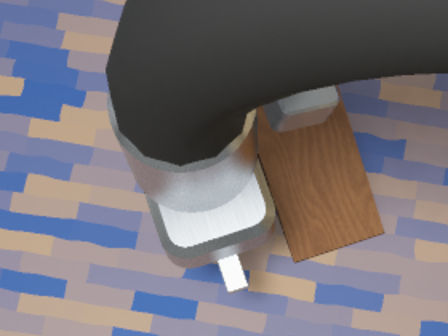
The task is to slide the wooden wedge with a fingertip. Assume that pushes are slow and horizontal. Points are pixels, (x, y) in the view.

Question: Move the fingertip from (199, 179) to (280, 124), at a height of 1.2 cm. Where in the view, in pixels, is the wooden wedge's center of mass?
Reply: (308, 156)

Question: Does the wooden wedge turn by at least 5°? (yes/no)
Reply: yes
